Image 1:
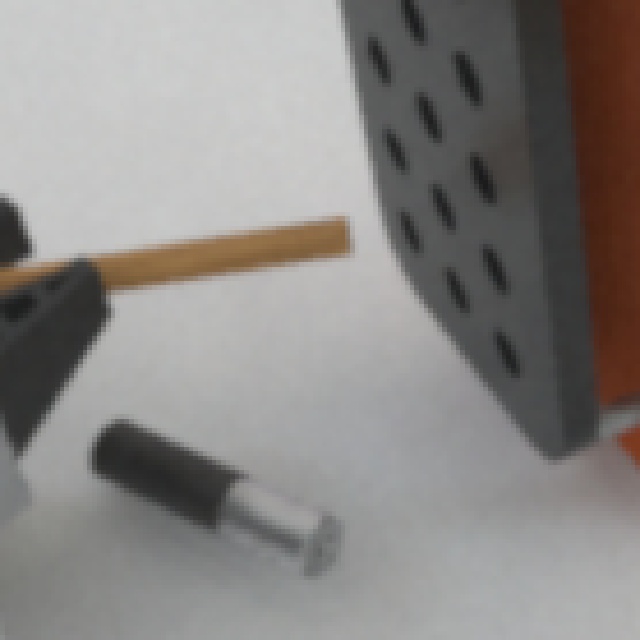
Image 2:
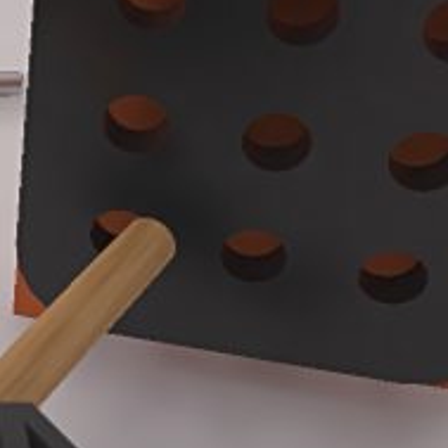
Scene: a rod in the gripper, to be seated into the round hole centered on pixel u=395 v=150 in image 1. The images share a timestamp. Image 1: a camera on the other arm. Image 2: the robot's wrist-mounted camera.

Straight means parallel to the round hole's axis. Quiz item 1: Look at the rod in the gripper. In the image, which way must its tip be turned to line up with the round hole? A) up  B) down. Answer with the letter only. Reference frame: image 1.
A
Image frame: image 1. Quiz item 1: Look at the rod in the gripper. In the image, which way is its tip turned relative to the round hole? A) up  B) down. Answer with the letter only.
B
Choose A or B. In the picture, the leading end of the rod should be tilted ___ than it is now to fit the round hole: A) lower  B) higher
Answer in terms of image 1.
B
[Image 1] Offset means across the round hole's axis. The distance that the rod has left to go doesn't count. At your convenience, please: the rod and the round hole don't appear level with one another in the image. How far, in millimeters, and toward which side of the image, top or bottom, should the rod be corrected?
Toward the top, 9.5 mm
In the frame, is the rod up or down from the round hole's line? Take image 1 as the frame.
It's down from the line in the frame.
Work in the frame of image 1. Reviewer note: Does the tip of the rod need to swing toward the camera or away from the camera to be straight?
The tip needs to swing 18° away from the camera.
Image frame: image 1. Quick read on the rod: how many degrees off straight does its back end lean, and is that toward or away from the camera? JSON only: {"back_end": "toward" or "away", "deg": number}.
{"back_end": "away", "deg": 18}
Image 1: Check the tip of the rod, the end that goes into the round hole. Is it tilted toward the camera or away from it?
Toward the camera
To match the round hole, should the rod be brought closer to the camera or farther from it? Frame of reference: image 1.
Closer
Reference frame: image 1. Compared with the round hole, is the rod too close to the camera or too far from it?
Too far
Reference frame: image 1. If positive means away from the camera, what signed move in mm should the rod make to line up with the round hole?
-3.0 mm
